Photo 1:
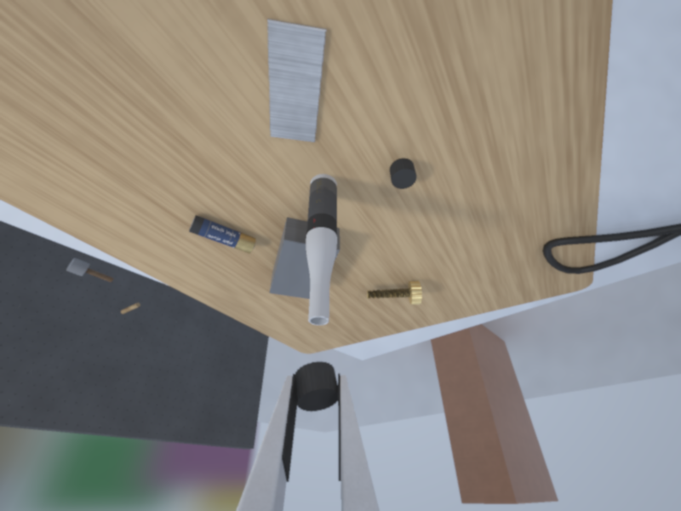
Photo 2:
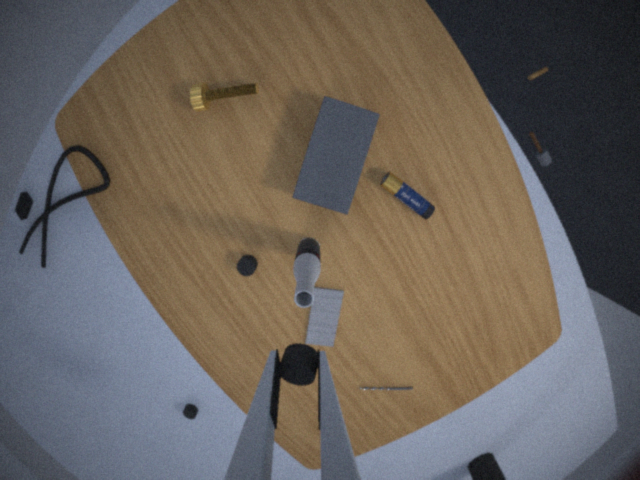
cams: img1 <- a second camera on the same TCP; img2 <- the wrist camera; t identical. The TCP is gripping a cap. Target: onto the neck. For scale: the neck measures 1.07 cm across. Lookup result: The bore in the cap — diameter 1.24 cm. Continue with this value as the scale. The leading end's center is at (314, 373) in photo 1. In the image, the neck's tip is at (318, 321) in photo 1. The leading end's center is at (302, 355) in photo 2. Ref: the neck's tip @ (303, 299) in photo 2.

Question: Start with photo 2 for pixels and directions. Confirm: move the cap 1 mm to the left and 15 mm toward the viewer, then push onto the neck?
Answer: No. Swing the cap's tail end 9° to the right and 15° toward the viewer, pivoting on its leading end. Then make that move, and push it straight on.
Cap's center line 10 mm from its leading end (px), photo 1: (318, 396)
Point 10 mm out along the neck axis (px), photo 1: (318, 339)
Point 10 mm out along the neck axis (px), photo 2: (303, 307)
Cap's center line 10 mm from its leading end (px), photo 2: (297, 371)
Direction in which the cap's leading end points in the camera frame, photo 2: [0.18, -0.45, 0.87]
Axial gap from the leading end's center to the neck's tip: 31 mm
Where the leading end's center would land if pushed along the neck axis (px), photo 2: (304, 323)
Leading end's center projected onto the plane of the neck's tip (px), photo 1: (317, 307)
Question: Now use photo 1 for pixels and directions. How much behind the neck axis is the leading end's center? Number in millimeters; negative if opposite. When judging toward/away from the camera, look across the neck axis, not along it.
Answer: -15
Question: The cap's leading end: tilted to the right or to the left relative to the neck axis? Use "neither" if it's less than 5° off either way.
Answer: Left
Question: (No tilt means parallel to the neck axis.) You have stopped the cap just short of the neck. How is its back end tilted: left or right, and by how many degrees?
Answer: Right, 10°
